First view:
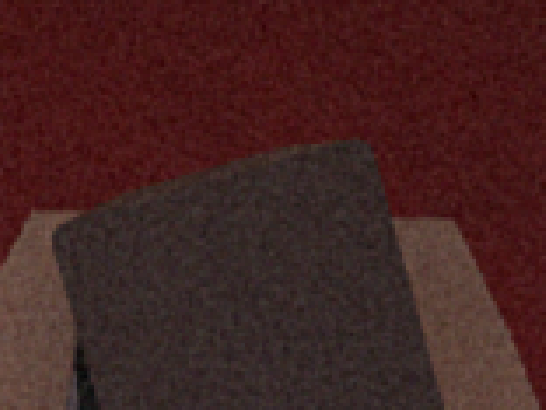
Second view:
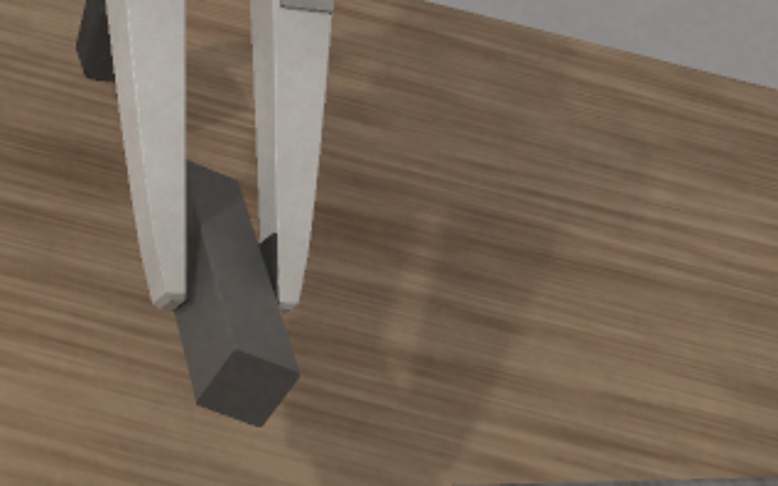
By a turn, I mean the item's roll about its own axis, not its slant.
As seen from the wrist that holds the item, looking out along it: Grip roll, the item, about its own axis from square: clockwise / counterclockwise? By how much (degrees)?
17° counterclockwise
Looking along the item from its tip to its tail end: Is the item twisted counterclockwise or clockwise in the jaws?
Clockwise
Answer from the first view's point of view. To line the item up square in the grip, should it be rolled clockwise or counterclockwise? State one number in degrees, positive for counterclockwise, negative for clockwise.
-17
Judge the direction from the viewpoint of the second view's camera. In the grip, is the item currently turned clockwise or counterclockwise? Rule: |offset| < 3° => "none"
Clockwise
